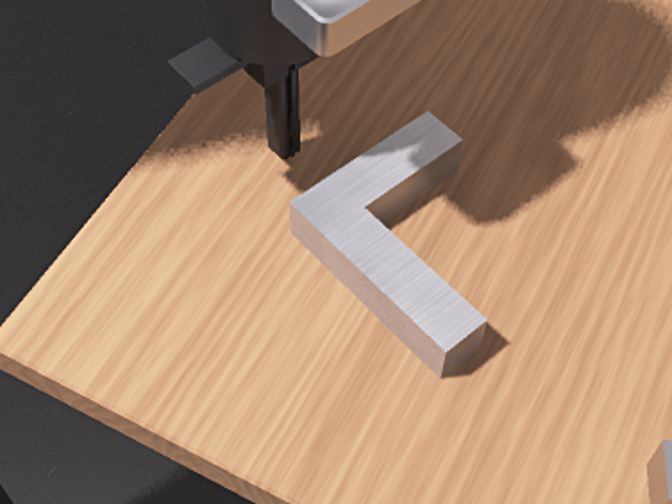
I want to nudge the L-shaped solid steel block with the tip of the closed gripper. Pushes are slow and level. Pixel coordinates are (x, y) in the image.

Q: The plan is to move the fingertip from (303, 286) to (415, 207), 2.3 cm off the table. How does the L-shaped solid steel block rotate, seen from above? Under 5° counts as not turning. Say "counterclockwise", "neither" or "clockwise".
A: neither
